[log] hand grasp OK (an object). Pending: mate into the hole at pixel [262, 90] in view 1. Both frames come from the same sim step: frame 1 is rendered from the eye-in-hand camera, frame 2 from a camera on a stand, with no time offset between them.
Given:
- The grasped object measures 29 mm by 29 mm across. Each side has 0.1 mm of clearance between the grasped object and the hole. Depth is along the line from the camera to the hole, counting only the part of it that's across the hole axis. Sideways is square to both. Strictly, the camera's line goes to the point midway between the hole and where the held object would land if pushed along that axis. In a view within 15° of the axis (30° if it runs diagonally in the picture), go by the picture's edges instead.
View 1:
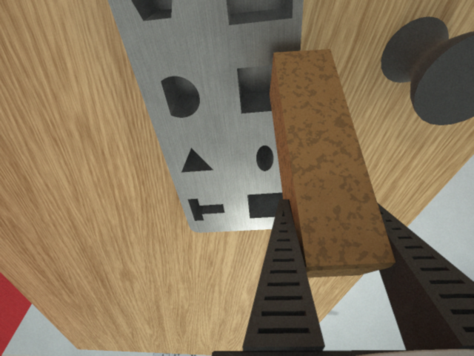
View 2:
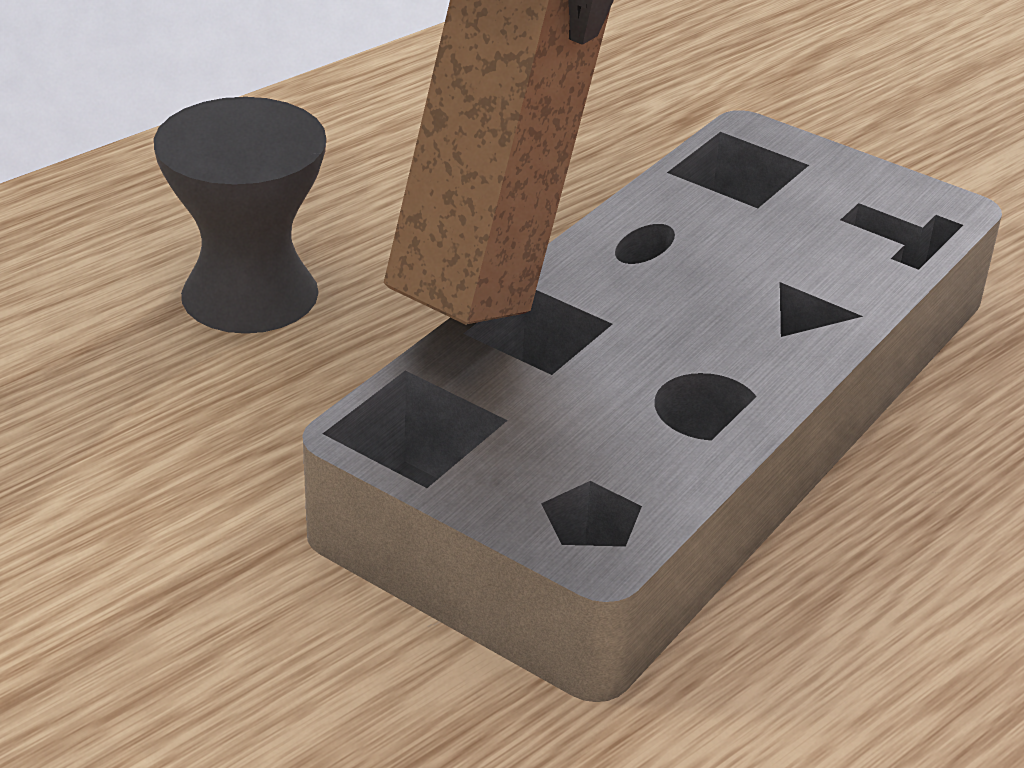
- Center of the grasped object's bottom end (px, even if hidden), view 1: (296,72)
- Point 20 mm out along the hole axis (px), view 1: (264,104)
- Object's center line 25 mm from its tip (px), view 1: (303,106)
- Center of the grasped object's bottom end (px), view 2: (456,301)
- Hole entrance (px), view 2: (538,328)
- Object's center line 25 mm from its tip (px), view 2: (478,213)
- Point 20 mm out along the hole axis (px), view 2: (542,267)
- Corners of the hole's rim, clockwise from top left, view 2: (463,333), (526,285), (613,323), (551,375)
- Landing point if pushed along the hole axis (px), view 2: (456,322)
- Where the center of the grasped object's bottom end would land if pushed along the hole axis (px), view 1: (294,67)

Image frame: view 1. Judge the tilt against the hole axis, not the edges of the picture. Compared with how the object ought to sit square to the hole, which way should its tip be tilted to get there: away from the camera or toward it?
Away from the camera

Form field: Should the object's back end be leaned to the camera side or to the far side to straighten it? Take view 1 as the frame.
The back end should be leaned 21° to the camera side.

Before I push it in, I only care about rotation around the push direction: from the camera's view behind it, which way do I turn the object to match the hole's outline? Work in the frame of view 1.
Counterclockwise

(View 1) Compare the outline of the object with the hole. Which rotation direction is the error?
Clockwise

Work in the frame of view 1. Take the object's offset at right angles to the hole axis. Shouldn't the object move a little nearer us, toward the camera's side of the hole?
No

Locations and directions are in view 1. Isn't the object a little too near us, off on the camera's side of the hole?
Yes
